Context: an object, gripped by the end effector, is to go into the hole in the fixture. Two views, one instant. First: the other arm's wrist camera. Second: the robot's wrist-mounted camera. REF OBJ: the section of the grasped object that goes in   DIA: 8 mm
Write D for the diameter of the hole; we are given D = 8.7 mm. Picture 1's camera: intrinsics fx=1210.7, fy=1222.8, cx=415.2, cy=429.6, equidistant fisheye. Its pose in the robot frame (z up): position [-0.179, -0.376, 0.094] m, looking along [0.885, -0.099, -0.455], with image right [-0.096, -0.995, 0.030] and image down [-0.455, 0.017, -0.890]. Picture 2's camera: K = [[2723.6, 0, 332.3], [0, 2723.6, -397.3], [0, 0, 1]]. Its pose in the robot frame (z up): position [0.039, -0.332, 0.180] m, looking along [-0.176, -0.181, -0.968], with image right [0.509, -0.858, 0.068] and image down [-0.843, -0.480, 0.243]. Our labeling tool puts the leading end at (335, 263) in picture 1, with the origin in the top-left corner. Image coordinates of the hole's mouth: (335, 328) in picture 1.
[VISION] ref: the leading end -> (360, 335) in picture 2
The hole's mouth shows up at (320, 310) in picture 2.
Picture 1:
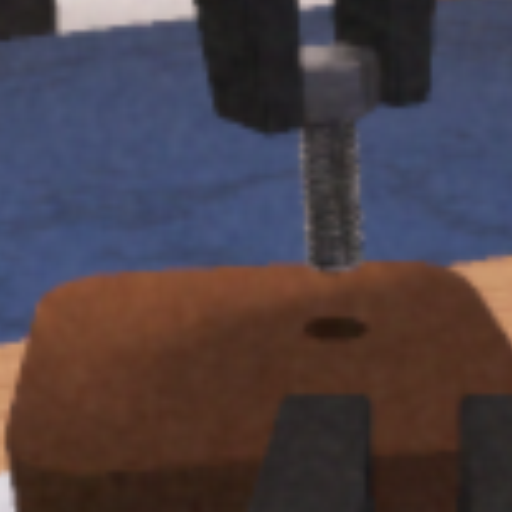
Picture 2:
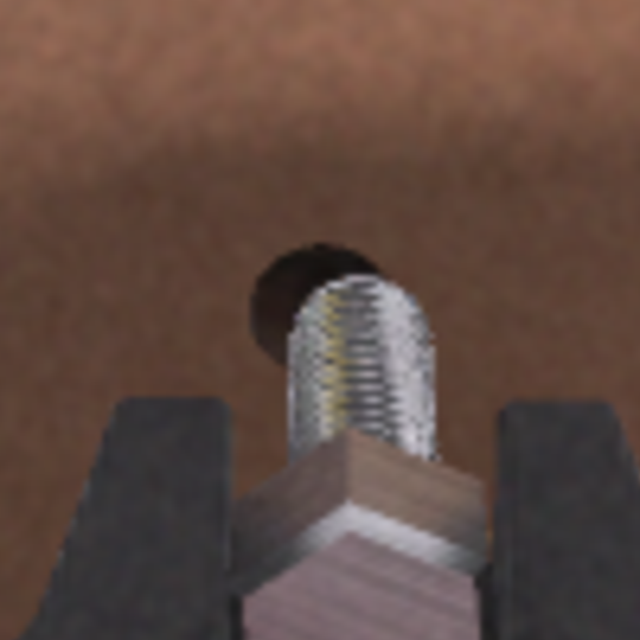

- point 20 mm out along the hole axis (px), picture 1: (336, 185)
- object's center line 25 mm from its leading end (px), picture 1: (325, 83)
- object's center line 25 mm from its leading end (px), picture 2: (364, 598)
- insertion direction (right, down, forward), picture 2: [-0.07, -0.24, 0.97]
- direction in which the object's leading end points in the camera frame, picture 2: [0.00, -0.25, 0.97]
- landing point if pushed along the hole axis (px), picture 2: (349, 266)
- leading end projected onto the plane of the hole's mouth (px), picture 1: (335, 319)
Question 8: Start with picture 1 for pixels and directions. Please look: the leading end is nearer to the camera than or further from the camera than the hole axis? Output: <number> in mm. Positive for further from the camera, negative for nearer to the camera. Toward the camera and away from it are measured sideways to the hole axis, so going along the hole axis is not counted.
+3.3
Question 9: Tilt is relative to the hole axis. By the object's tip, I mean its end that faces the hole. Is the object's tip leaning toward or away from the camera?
It's leaning away from the camera.
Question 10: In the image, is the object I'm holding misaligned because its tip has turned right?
Yes
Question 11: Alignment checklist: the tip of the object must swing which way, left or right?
left
